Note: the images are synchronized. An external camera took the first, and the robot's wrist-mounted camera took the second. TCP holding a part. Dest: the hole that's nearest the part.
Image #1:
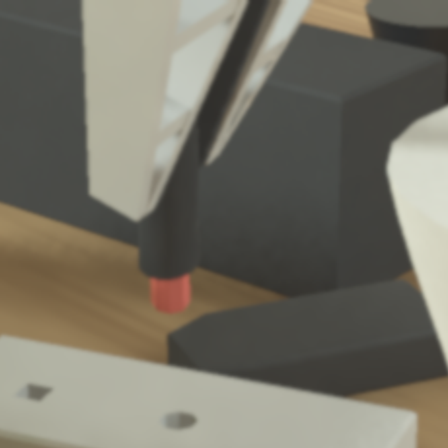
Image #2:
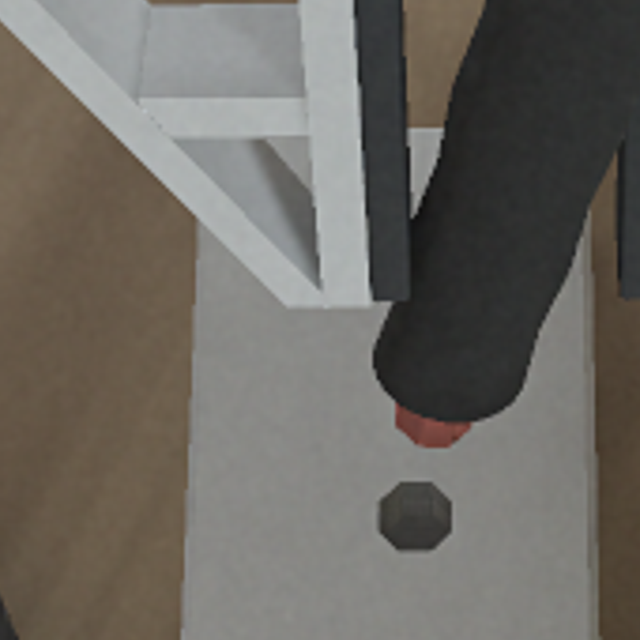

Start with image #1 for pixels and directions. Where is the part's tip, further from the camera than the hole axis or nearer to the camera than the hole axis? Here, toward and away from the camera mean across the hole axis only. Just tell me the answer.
nearer
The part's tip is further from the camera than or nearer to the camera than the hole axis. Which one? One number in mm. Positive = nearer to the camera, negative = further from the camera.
1.2
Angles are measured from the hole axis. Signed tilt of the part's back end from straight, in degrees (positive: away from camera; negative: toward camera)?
-11.7°
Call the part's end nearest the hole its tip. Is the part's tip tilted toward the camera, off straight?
No.
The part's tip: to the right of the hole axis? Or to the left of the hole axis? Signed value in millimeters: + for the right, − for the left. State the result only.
-0.5
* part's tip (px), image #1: [170, 303]
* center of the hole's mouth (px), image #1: [178, 420]
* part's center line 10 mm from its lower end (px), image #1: [168, 223]
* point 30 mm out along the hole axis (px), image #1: [172, 162]
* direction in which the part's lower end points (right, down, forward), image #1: [-0.01, 0.73, 0.69]
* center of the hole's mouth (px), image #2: [415, 516]
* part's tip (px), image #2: [431, 414]
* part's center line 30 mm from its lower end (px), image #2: [547, 86]
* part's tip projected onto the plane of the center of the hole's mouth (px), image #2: [439, 515]
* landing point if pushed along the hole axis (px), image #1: [173, 426]
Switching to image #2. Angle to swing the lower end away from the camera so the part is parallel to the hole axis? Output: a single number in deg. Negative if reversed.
4.0
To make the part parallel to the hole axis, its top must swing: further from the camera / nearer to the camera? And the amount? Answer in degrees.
nearer, 4.0°
